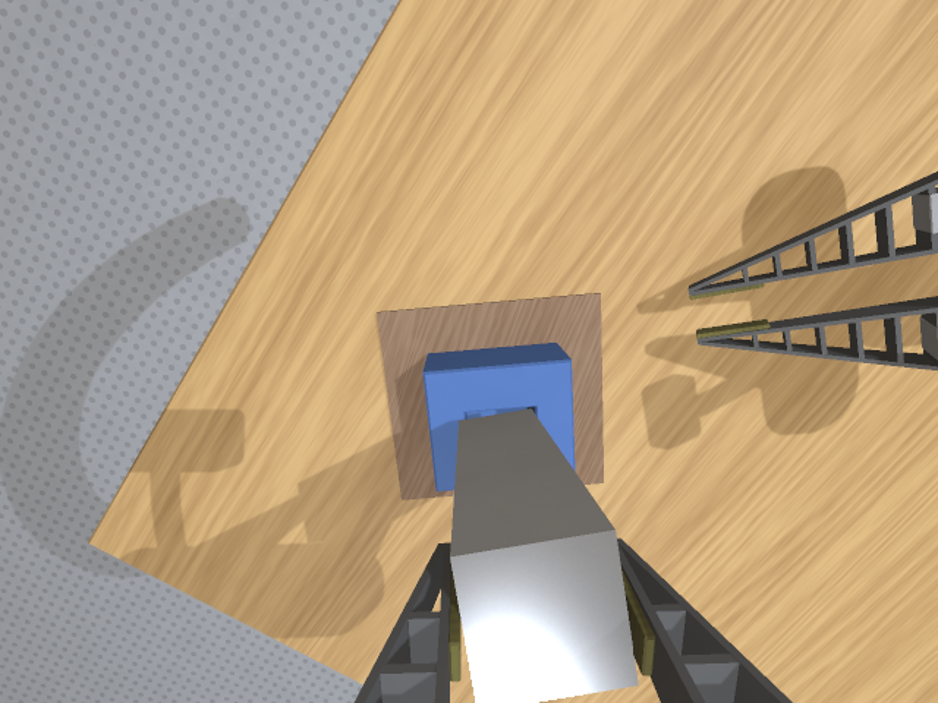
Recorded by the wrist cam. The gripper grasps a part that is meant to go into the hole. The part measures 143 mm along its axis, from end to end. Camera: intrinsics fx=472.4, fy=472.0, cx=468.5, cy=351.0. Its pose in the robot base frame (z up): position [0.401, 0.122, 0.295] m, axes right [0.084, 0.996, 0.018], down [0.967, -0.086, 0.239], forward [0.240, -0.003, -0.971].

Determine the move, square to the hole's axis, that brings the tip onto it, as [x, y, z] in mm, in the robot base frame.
[2.3, 2.0, 0.0]
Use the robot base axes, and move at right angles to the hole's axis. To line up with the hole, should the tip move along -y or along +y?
+y
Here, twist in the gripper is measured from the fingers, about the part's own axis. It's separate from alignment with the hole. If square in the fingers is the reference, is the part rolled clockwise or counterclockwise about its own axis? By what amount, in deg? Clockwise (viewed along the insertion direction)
Counterclockwise, 8°
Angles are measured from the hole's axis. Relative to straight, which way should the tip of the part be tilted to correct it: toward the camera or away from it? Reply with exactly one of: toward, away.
toward
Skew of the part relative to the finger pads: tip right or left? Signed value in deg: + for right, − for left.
0
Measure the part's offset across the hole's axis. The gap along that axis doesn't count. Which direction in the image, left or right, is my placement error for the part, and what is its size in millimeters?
Left, 1.7 mm
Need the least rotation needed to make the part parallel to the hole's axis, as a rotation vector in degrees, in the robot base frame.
[0, 9, 0]
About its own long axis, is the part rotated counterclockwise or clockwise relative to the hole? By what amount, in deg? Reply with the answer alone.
Counterclockwise, 5°
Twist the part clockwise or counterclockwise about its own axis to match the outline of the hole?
Clockwise
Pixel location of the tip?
(500, 450)
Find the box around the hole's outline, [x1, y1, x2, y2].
[465, 407, 539, 477]
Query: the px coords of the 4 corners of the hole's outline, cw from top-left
(465, 413), (535, 407), (539, 471), (470, 477)
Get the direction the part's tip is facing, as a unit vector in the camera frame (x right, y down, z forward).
[-0.01, -0.08, 1.00]
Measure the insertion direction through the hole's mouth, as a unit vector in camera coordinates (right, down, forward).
[-0.02, -0.24, 0.97]
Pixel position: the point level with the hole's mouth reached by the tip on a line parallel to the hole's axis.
(498, 439)
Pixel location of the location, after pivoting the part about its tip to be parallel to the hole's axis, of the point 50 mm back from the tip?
(510, 500)
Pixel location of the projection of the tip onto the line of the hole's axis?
(505, 453)
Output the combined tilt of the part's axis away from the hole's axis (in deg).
9°
